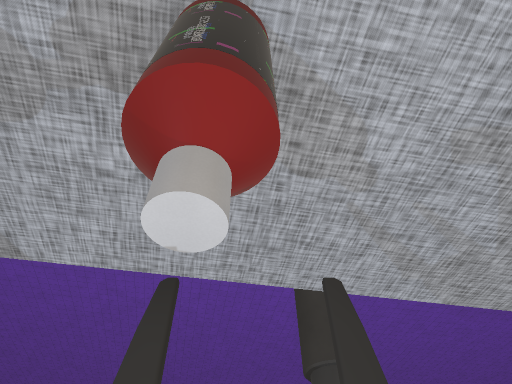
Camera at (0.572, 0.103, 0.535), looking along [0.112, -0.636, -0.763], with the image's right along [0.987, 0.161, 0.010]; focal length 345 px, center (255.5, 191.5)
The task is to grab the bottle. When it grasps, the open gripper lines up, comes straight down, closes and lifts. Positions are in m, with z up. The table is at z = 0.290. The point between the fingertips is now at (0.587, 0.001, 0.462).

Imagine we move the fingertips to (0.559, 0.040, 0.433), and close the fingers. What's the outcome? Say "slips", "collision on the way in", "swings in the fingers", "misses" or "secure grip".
misses

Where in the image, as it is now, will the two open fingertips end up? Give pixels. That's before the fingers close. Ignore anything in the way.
(110, 132) and (261, 133)

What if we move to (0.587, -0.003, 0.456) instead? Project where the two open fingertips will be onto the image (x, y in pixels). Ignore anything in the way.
(181, 272) and (317, 272)

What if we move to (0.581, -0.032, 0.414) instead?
(181, 239) and (279, 238)

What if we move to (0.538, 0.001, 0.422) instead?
(78, 191) and (198, 191)
